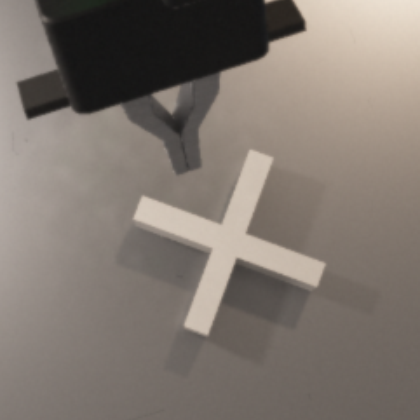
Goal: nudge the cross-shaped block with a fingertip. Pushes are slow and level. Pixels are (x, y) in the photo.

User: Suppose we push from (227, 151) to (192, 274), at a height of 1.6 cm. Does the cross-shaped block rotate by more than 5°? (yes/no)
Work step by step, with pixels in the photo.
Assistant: In the photo, it goes mostly down.
The center of mass is at (227, 244).
The push's line passes left of the center of mass.
Pushing down, left of the center of mass, turns it counterclockwise.
Answer: yes
